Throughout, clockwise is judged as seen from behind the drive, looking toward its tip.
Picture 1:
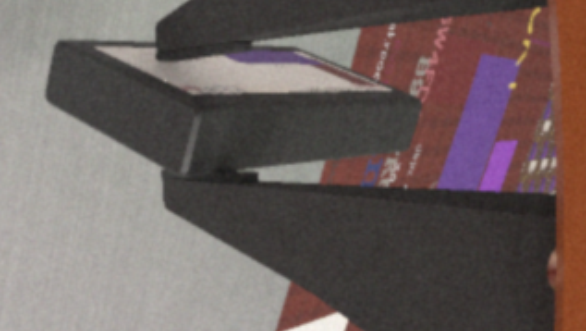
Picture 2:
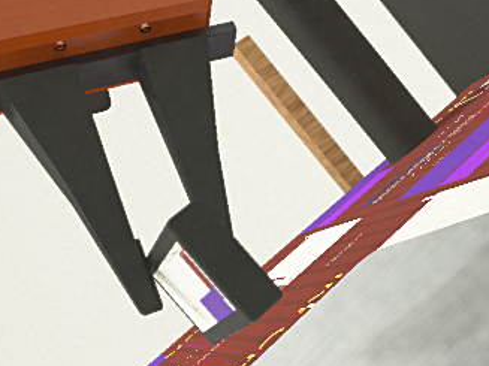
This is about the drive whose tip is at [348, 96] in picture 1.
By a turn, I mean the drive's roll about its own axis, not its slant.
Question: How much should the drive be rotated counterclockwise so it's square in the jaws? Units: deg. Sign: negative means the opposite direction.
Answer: 22.1
